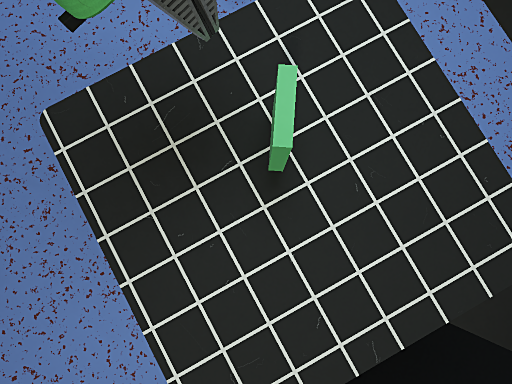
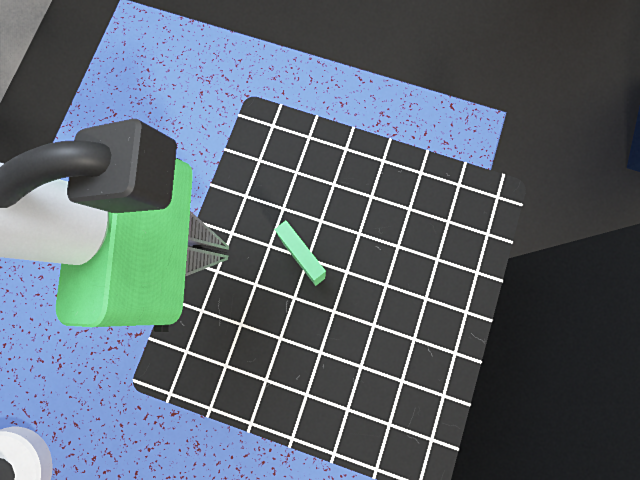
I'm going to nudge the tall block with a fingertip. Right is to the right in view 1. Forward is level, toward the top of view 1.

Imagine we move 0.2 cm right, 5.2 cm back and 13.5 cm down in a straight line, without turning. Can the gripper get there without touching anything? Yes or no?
No
